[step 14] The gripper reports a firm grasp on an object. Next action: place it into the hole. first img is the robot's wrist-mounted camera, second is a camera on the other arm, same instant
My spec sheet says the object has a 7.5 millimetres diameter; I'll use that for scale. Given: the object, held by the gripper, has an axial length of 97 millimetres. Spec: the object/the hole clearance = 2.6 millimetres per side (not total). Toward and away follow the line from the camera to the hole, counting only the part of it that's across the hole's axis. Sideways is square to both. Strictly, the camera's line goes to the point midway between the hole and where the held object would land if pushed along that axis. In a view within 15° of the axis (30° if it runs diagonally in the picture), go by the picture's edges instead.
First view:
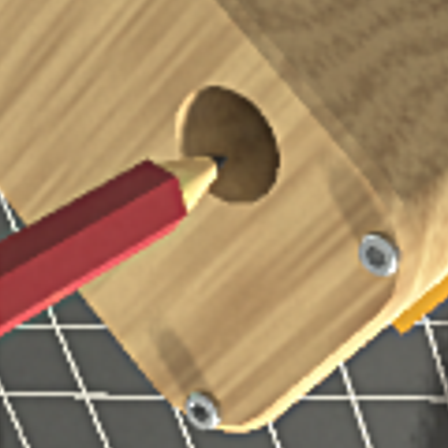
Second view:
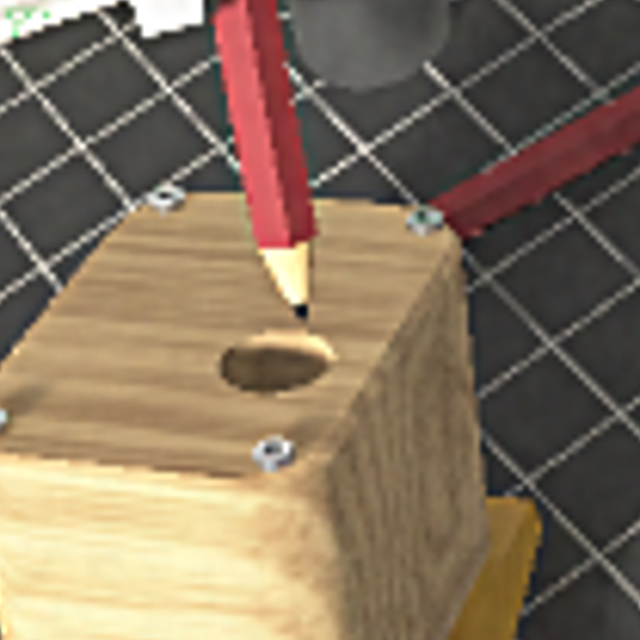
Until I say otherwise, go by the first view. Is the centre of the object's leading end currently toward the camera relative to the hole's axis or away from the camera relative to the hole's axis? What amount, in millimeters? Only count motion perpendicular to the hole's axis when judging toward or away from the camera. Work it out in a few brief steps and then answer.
The first view: leading end at (224, 157), hole at (226, 145)
The second view: leading end at (302, 319), hole at (275, 362)
Let g be the gap along the axis, d the offset away from the first view's camera, and s the offset downward in the first view
s ≈ 0.9 mm
In the first view it looks 0.8 mm out along the axis: 0.67 g + 0.75 d = 0.8
In the second view it looks 3.5 mm across the axis (right is positive): -0.82 d - 0.57 s = 3.5
Solving: g = 6.7 mm, d = -4.9 mm
=> 4.9 mm toward
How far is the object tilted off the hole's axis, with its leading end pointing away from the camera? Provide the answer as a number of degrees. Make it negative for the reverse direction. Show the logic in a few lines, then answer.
If it were straight, the object would be seen about 42° from end-on
It's seen about 48° from end-on
Its back end leans 48 - 42 = 6° away from the camera, so its leading end points toward the camera
=> -6
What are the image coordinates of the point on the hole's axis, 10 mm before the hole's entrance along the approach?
(168, 181)
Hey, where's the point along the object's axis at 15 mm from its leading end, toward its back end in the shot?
(119, 218)
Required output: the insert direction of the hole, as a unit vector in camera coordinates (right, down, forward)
[0.59, -0.29, 0.75]
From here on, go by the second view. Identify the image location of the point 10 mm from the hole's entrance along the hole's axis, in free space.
(265, 279)
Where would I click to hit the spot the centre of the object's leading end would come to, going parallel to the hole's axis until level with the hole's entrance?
(309, 374)
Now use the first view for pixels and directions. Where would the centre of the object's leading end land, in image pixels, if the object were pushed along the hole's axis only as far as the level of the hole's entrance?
(262, 133)
